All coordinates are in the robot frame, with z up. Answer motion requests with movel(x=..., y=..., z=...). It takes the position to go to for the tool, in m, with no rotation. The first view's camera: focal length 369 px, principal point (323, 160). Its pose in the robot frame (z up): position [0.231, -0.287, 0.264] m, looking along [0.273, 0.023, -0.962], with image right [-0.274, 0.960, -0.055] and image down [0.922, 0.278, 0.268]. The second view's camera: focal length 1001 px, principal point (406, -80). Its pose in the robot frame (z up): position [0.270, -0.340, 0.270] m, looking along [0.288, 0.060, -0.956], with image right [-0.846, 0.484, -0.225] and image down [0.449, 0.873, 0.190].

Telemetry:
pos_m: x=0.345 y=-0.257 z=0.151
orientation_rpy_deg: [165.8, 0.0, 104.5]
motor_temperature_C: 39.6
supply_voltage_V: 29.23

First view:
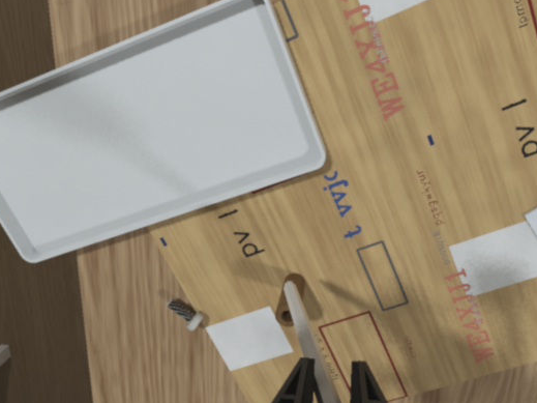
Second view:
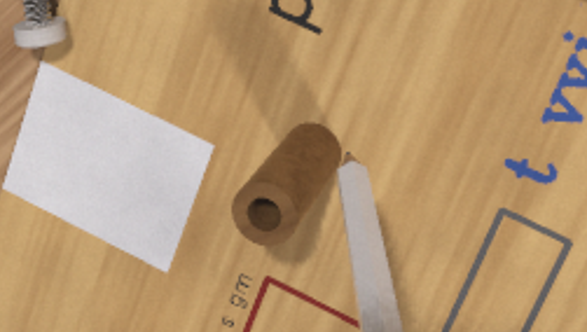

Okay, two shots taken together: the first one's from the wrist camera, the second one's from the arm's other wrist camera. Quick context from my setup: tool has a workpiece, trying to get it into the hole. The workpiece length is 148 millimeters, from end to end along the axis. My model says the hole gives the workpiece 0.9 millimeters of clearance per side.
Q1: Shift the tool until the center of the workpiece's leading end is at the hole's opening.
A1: movel(x=0.379, y=-0.249, z=0.143)
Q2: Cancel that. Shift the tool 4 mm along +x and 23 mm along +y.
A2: movel(x=0.349, y=-0.234, z=0.151)
